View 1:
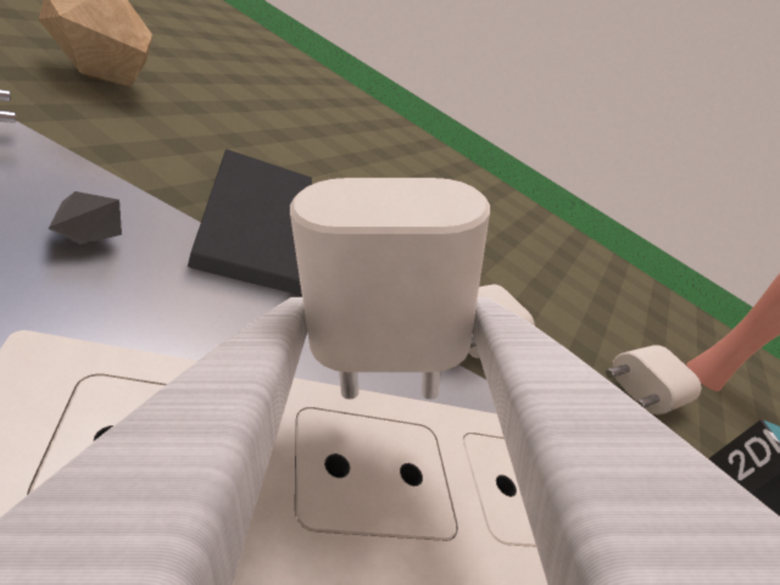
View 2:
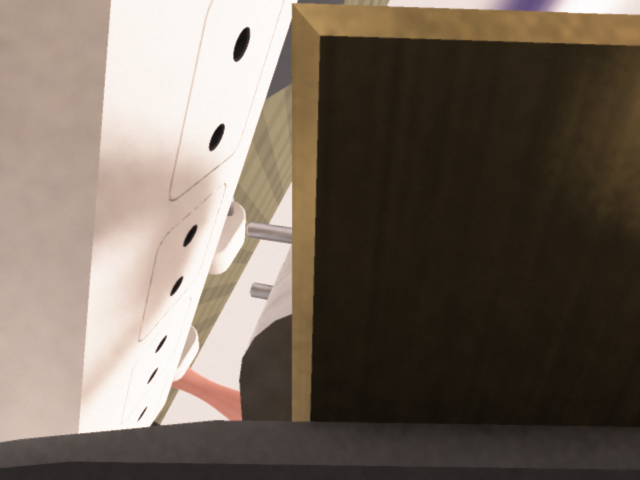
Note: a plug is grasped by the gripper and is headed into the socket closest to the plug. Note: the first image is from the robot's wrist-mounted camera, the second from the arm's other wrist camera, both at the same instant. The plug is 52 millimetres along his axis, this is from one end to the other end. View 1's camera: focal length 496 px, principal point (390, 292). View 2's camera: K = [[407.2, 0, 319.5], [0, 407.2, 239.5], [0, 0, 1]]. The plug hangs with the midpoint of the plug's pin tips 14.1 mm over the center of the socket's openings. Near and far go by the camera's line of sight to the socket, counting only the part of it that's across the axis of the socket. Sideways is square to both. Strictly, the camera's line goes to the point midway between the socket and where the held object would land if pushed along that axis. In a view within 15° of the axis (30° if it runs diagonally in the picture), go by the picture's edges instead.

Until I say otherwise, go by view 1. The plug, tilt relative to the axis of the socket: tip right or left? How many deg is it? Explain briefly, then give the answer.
Tip at (390, 393)
50 mm back along its center line: (390, 208)
If it were straight, that would be at (498, 221)
The difference has a component of 92.2 px left
At about 5.55 px/mm, that's 92.2 / 5.55 = 16.6 mm
Its back end leans asin(16.6 / 50) = 19° that way, so its tip points right
Answer: 19 deg right
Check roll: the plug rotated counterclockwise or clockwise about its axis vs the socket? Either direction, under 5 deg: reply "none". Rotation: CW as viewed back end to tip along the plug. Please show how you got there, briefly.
Across its tip, its midline runs from (341, 393) to (438, 393)
Matched to the socket, that would run from (341, 398) to (437, 388)
So it's rolled about 8° clockwise
Answer: Clockwise
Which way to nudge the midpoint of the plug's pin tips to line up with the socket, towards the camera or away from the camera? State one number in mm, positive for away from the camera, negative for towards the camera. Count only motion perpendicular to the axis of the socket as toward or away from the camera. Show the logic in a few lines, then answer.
View 1: tip at (390, 393), socket at (375, 470)
View 2: tip at (250, 260), socket at (183, 262)
Let g be the gap along the axis, d the offset away from view 1's camera, and s the offset to the right in view 1
s ≈ -7.1 mm
In view 1 it looks 15.8 mm out along the axis: 0.64 g + 0.77 d + 0.03 s = 15.8
In view 2 it looks 15.5 mm out along the axis: 0.97 g + 0.25 d + 0.06 s = 15.5
Solving: g = 14.1 mm, d = 9.1 mm
Answer: -9.1
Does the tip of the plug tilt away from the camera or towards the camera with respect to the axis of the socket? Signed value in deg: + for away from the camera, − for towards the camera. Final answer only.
14
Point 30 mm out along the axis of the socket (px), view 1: (432, 389)
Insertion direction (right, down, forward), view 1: [-0.40, 0.74, 0.54]
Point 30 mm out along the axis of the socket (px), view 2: (286, 316)
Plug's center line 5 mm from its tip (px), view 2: (267, 263)
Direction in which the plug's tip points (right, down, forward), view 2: [-0.96, -0.14, 0.23]
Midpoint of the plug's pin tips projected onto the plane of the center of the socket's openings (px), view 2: (206, 237)
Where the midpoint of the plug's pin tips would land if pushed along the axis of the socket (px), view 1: (367, 428)
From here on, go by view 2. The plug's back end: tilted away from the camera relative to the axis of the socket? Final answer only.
No
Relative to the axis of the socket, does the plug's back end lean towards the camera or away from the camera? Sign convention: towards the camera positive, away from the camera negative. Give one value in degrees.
17
